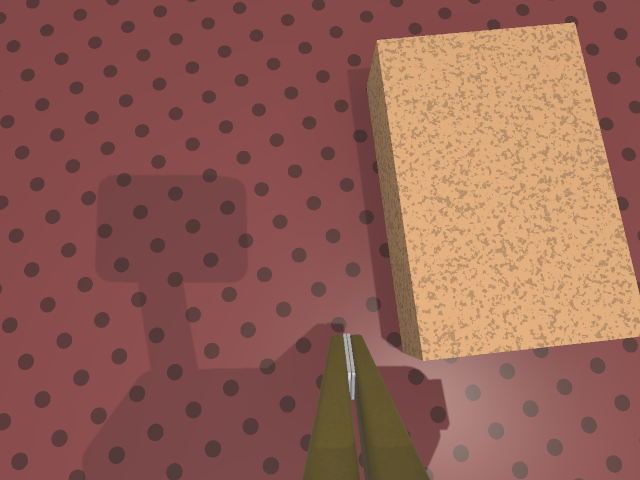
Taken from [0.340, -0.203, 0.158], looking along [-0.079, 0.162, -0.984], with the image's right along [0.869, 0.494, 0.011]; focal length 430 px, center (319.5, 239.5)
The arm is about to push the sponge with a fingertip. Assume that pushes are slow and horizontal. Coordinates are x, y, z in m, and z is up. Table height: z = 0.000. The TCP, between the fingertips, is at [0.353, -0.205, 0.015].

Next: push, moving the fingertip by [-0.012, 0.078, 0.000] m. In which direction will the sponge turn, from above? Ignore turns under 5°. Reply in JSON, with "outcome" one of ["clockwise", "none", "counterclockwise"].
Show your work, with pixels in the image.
The push goes from [346, 345] to [423, 133].
In the image, it goes mostly up.
The center of mass is at [486, 192].
The push's line passes left of the center of mass.
Pushing up, left of the center of mass, turns it clockwise.
Answer: {"outcome": "clockwise"}

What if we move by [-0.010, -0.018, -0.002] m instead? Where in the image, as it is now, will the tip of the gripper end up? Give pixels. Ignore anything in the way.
[292, 377]

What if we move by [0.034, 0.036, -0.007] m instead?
[479, 301]
